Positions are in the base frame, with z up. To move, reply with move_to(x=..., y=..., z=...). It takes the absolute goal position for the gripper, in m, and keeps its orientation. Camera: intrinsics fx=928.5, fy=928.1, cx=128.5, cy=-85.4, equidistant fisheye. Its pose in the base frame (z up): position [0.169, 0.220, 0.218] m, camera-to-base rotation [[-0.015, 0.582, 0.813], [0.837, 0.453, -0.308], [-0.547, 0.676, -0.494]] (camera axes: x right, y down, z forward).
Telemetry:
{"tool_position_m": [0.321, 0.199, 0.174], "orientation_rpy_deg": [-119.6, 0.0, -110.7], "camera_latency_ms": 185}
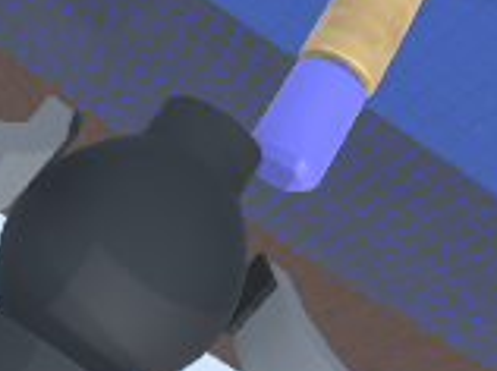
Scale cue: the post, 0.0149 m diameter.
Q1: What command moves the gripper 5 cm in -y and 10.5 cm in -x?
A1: move_to(x=0.216, y=0.149, z=0.174)
